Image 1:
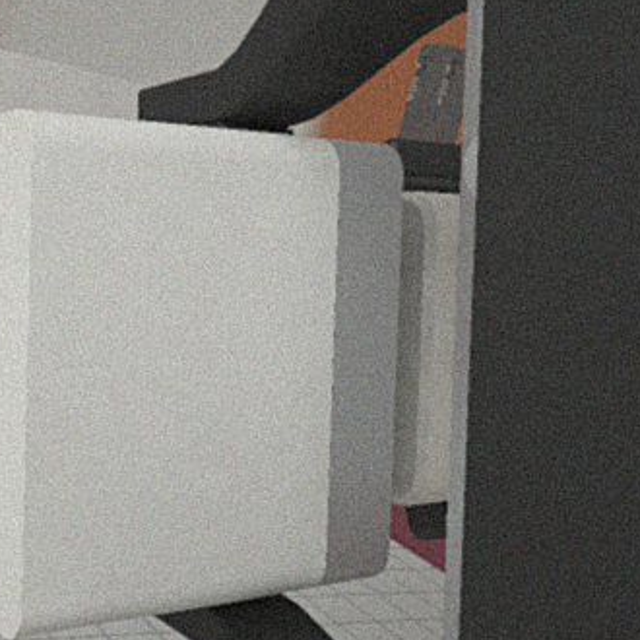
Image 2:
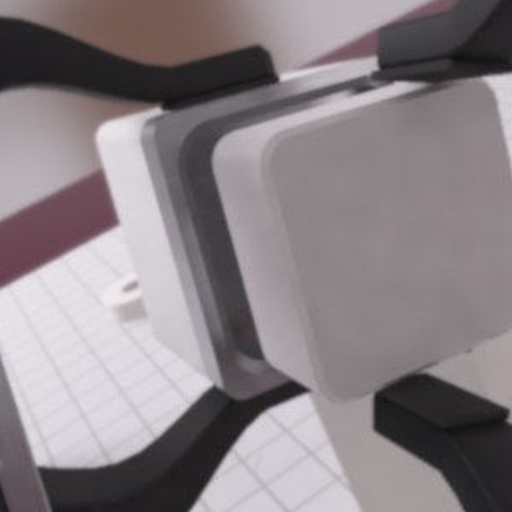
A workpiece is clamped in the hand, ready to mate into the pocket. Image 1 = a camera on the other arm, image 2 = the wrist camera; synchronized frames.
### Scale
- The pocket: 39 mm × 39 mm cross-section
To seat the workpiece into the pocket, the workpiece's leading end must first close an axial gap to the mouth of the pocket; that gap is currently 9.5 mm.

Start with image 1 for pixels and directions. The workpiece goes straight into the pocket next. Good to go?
Yes. It's lined up and straight, so push it straight in.
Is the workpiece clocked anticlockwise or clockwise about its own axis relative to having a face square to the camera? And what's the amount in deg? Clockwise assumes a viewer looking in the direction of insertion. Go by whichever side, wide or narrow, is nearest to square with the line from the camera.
6 degrees anticlockwise
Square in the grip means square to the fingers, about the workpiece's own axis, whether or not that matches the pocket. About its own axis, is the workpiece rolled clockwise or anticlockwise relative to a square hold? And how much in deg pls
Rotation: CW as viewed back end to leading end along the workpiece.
16 degrees anticlockwise
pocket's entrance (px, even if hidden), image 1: (255, 344)
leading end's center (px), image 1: (315, 338)
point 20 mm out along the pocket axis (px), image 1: (373, 340)
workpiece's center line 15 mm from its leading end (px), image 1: (400, 336)
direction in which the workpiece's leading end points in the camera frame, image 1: [-0.89, 0.00, -0.45]
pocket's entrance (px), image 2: (321, 221)
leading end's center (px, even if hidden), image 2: (344, 223)
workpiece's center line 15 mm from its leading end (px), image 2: (393, 231)
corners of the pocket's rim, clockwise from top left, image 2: (181, 139), (392, 78), (442, 291), (245, 373)
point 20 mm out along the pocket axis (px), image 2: (382, 232)
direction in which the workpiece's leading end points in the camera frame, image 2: [-0.41, -0.04, 0.91]
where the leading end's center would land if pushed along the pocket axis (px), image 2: (318, 218)
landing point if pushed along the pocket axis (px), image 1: (258, 339)
